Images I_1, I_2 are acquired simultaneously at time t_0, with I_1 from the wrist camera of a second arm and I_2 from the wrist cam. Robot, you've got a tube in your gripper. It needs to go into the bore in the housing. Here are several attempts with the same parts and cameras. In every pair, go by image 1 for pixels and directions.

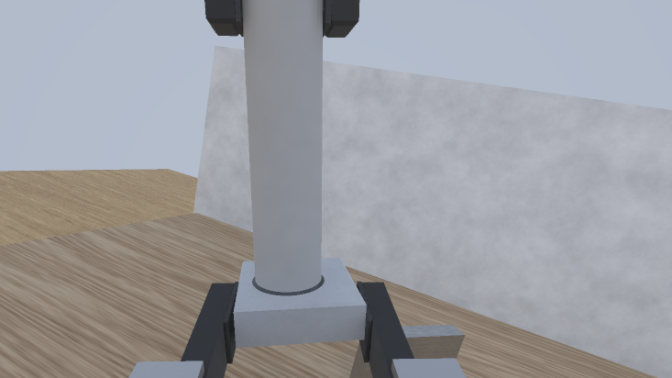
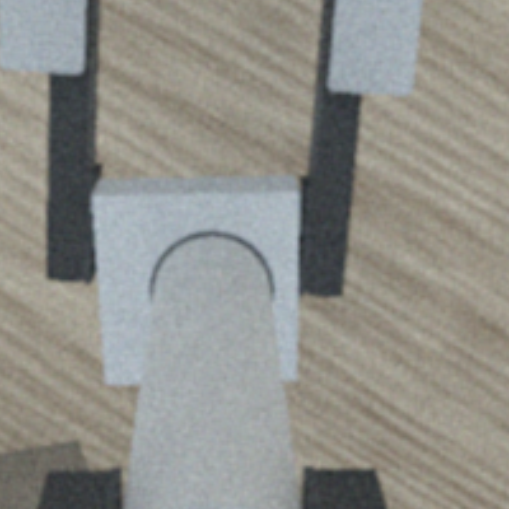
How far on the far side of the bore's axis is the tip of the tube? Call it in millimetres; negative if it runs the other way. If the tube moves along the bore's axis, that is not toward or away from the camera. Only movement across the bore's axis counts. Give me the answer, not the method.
0.0
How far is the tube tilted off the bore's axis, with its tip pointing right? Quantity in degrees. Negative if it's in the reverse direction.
0
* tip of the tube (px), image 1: (288, 277)
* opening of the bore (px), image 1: (288, 279)

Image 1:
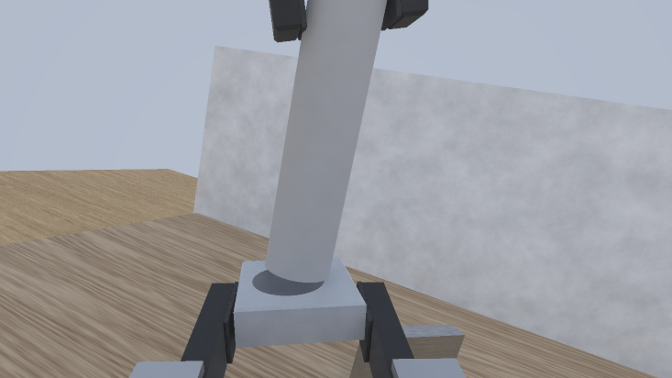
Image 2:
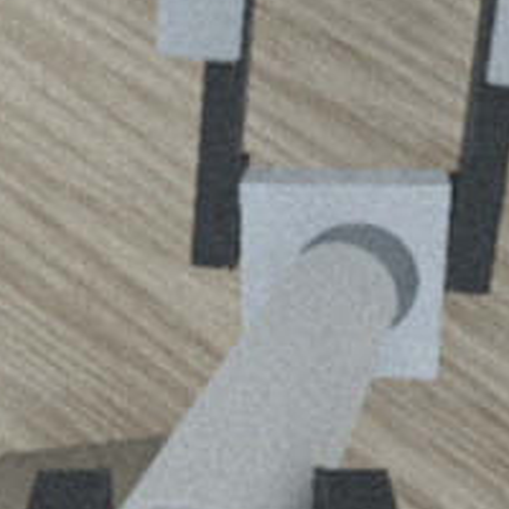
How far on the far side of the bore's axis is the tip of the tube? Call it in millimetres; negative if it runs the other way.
3.0
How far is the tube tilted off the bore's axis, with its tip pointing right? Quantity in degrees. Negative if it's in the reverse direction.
-11
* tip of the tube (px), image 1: (297, 268)
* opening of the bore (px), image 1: (288, 279)

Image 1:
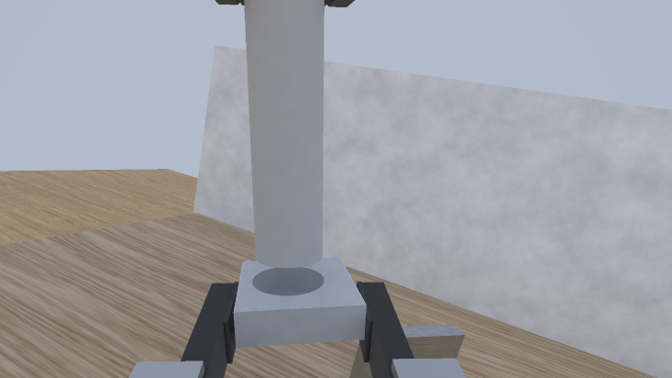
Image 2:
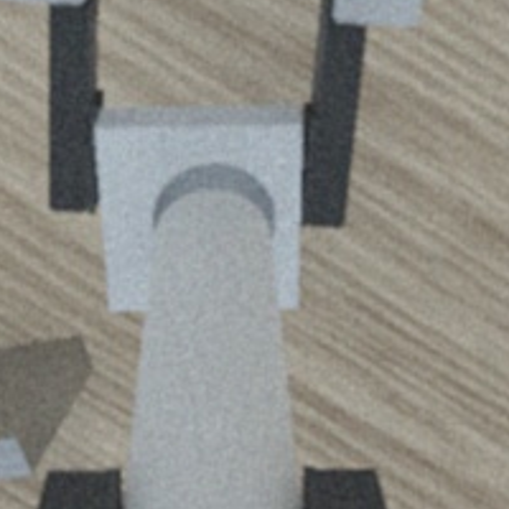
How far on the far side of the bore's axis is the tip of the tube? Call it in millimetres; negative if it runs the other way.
0.9
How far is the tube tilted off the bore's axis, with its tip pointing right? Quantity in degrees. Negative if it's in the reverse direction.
0
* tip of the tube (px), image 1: (289, 255)
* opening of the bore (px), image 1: (288, 279)

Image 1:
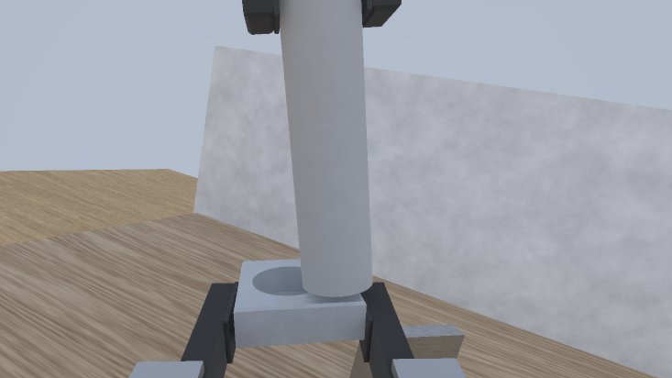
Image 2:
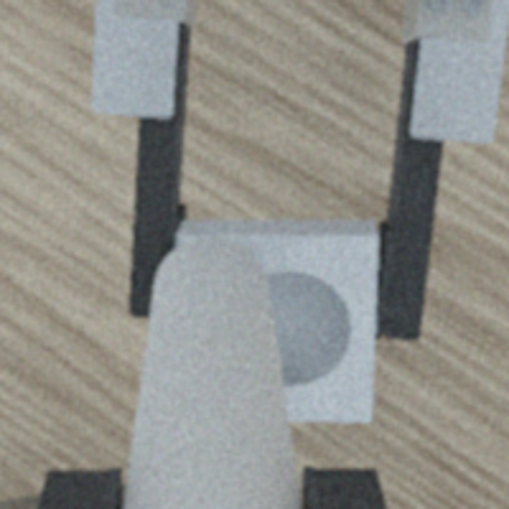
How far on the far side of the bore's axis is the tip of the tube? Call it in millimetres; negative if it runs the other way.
-8.9
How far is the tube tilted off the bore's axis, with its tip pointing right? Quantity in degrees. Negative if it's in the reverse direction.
4
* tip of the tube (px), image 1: (337, 282)
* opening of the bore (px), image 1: (288, 279)

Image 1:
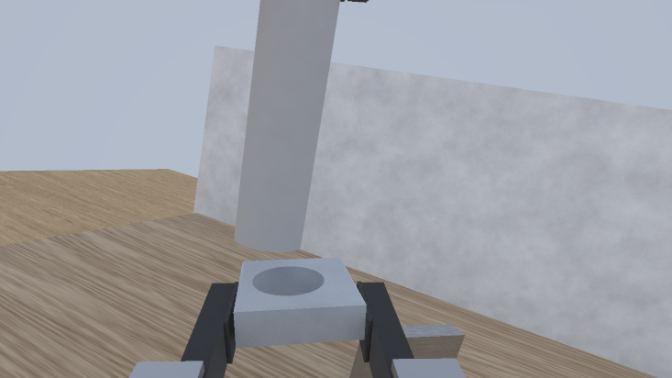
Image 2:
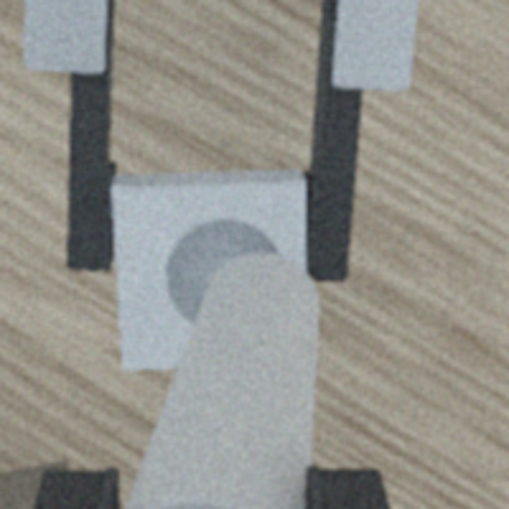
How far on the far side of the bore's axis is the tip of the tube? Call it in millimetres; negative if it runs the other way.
2.7
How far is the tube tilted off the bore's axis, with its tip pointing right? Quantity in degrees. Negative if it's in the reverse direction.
-9
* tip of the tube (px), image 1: (267, 241)
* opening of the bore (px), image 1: (288, 279)
